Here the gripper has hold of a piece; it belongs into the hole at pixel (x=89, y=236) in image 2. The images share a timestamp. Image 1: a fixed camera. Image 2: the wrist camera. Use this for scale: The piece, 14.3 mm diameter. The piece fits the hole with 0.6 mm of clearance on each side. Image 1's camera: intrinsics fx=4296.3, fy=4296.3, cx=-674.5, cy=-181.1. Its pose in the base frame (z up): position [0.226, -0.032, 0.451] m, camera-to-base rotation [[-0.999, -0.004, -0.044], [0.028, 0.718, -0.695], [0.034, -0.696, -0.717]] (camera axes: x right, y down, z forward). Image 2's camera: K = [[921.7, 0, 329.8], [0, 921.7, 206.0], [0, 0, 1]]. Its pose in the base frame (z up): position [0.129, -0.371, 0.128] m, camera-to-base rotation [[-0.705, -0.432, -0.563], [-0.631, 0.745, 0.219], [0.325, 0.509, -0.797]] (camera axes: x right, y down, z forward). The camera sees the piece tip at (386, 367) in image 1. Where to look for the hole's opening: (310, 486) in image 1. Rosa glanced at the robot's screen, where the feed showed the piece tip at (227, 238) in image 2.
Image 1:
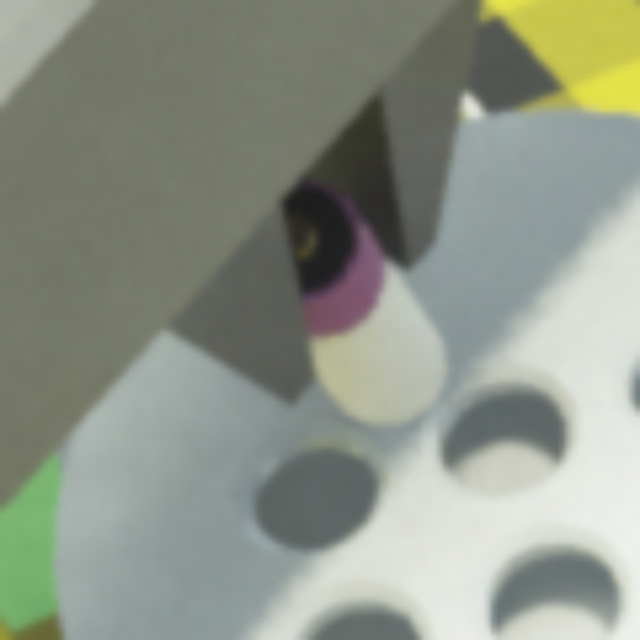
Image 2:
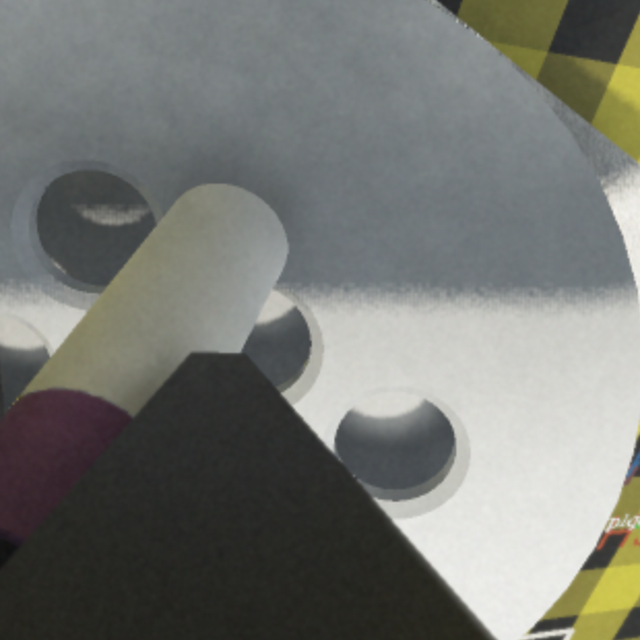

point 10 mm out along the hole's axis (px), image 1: (287, 443)
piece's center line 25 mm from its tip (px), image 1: (342, 306)
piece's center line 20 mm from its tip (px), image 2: (161, 341)
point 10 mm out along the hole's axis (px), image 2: (62, 265)
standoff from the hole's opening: 3.0 mm
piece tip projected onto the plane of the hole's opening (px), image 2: (231, 230)
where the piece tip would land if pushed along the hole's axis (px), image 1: (392, 380)
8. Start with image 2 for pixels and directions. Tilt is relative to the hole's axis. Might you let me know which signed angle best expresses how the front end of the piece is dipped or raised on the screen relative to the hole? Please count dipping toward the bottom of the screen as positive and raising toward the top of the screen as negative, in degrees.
-12°
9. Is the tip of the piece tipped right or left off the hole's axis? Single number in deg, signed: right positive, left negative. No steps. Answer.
11
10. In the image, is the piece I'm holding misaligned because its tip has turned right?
Yes
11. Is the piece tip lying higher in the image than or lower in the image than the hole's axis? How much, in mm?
0.9 mm higher
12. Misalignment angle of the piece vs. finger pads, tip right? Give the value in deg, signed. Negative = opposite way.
11
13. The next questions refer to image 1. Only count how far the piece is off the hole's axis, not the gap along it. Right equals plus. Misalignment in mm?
14.3 mm
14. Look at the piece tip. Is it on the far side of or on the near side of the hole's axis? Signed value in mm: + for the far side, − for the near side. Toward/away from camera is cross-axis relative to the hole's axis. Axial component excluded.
8.8
